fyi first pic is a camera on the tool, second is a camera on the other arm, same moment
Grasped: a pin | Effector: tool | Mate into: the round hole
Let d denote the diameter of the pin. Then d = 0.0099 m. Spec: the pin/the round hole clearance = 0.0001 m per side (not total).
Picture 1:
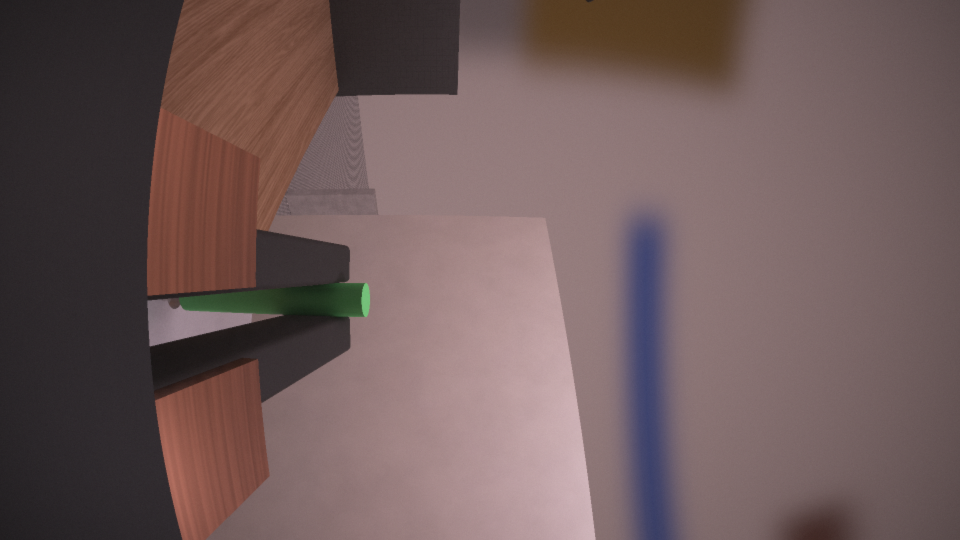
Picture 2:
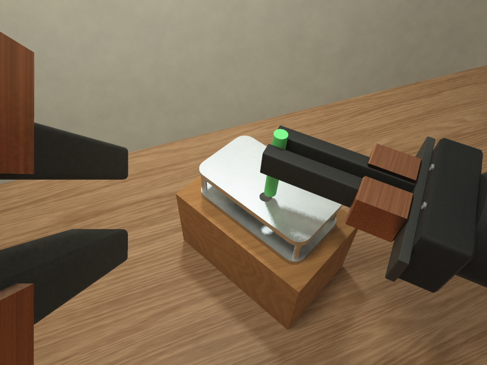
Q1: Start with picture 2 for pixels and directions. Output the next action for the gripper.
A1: Swing the pin's rear end 2° to the left, pivoting on its tip. Move the pin 3.3 mm to the left and 1.0 mm away from the viewer. Then slide it straight in.
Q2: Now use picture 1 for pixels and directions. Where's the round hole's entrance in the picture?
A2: [175, 294]
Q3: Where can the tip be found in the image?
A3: [187, 295]
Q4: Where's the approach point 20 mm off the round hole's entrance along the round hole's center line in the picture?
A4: [222, 296]
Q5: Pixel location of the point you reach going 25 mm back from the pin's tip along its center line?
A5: [249, 297]
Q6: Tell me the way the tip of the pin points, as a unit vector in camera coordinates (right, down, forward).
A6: [-1.00, -0.01, 0.00]
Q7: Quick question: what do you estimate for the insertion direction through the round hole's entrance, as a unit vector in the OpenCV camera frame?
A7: [-1.00, -0.01, -0.05]
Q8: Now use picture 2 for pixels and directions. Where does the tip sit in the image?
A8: [270, 192]
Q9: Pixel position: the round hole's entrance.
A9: [265, 196]
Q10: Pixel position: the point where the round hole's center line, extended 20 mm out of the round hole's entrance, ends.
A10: [267, 180]
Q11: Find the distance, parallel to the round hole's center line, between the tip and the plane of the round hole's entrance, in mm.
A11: 7.8 mm
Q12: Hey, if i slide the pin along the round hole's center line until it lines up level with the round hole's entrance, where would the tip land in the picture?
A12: [269, 198]
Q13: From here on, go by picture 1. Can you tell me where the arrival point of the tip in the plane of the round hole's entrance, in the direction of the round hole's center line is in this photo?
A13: [169, 294]
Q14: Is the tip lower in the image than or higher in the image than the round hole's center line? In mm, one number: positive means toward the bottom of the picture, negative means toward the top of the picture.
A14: 0.3
